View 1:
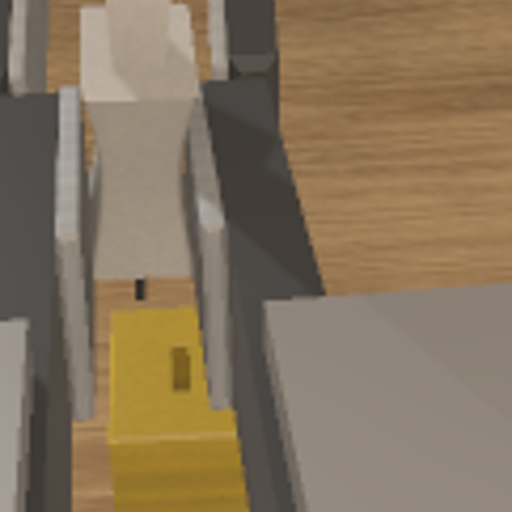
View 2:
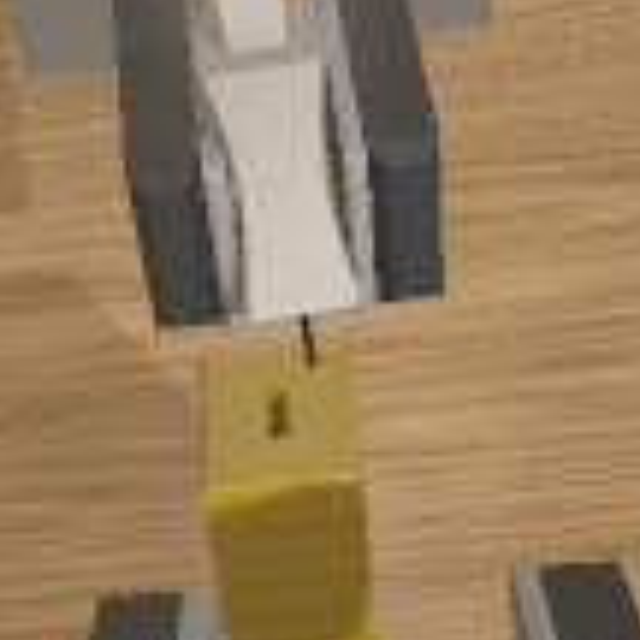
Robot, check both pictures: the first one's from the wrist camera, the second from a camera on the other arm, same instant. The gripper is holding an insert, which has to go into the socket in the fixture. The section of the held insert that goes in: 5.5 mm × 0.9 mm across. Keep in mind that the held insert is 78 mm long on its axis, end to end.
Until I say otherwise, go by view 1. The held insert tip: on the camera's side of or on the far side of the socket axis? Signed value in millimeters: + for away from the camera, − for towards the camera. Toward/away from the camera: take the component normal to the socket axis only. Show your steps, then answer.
View 1: lower end at (139, 280), socket at (181, 367)
View 2: lower end at (310, 351), socket at (277, 412)
Let g be the gap along the axis, d the offset away from view 1's camera, and s the offset to the right in view 1
s ≈ -3.4 mm
In view 1 it looks 8.3 mm out along the axis: 0.74 g + 0.67 d + 0.01 s = 8.3
In view 2 it looks 4.8 mm out along the axis: 0.77 g - 0.64 d + 0.01 s = 4.8
Solving: g = 8.7 mm, d = 2.9 mm
Answer: 2.9
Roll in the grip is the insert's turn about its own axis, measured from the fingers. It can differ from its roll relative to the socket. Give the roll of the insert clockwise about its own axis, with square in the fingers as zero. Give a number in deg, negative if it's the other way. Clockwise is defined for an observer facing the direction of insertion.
0
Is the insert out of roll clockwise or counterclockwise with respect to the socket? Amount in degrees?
2 degrees counterclockwise
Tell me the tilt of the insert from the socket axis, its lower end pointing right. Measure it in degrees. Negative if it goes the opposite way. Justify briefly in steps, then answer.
Lower end at (139, 280)
30 mm back along its center line: (137, 28)
If it were straight, that would be at (118, 3)
The difference has a component of 17.5 px right
At about 11.99 px/mm, that's 17.5 / 11.99 = 1.5 mm
Its tail end leans asin(1.5 / 30) = 3° that way, so its lower end points left
Answer: -3
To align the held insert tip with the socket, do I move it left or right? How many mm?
3.4 mm right
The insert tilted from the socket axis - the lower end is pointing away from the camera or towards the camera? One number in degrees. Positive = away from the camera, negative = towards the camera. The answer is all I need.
8
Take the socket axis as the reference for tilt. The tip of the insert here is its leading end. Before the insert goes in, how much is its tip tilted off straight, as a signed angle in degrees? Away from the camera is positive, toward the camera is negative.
+8°
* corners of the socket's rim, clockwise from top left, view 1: (172, 345), (188, 344), (190, 389), (173, 390)
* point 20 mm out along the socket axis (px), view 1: (170, 200)
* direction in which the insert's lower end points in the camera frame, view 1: [-0.01, 0.77, 0.63]
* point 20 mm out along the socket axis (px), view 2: (253, 224)
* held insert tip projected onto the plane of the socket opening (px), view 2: (318, 429)
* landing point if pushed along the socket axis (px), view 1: (145, 349)
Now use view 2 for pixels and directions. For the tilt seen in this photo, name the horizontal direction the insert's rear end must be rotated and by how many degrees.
Right, 3°
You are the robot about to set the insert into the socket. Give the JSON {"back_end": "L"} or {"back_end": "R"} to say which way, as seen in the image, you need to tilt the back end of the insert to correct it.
{"back_end": "R"}
